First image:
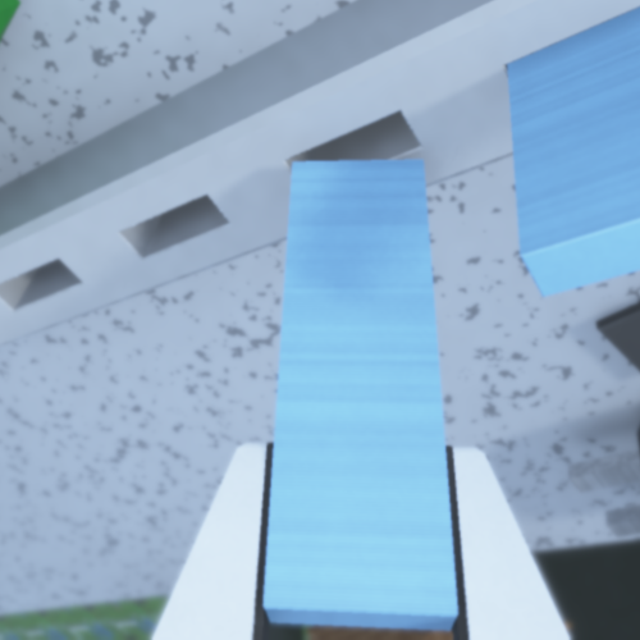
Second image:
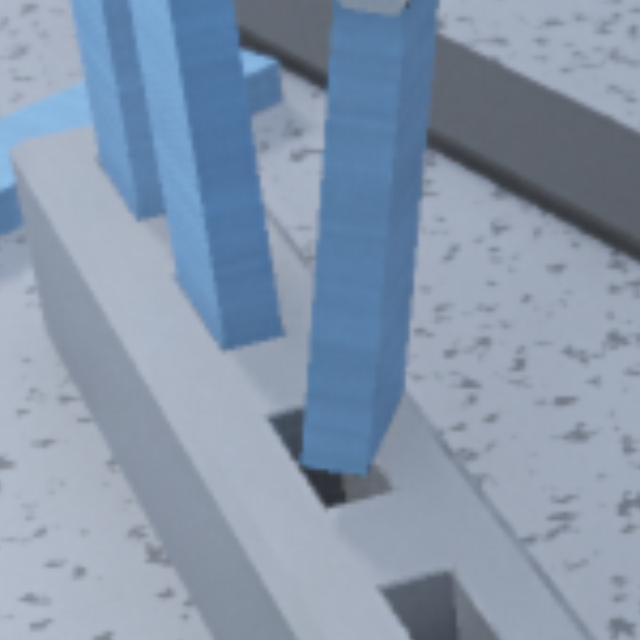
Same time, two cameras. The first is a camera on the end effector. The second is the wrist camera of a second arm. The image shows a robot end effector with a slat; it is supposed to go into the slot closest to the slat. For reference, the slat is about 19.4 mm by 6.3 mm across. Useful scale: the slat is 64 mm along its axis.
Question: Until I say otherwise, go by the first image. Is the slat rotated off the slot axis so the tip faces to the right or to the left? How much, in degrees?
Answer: left, 7°
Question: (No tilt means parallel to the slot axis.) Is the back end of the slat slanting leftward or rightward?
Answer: It slants rightward.
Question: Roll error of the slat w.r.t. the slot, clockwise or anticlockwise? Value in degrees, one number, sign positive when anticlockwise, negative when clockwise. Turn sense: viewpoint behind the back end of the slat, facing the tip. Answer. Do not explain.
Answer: -29
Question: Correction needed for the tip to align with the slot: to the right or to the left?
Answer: left
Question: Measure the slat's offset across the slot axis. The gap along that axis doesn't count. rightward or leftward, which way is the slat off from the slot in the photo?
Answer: rightward
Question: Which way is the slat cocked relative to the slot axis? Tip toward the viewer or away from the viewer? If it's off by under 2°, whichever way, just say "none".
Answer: toward
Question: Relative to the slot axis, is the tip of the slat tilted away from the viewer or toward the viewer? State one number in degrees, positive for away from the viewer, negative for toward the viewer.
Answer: -9
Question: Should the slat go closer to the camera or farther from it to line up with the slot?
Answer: Closer
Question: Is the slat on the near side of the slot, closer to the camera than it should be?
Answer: No
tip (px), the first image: (357, 174)
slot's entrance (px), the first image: (350, 154)
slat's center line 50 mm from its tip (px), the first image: (358, 492)
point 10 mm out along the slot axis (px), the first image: (343, 194)
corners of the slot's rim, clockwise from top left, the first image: (284, 161), (400, 111), (420, 147), (306, 193)
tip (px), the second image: (353, 430)
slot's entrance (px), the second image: (329, 451)
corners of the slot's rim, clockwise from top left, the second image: (266, 414), (331, 398), (395, 489), (327, 507)
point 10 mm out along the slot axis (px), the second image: (316, 359)
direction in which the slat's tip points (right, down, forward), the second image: [-0.12, 0.86, 0.50]
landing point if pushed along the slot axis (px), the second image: (356, 444)
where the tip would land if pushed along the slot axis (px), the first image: (358, 168)
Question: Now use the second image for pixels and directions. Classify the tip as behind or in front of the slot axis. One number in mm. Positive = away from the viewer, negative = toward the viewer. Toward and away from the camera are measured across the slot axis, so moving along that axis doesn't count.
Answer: 0.5
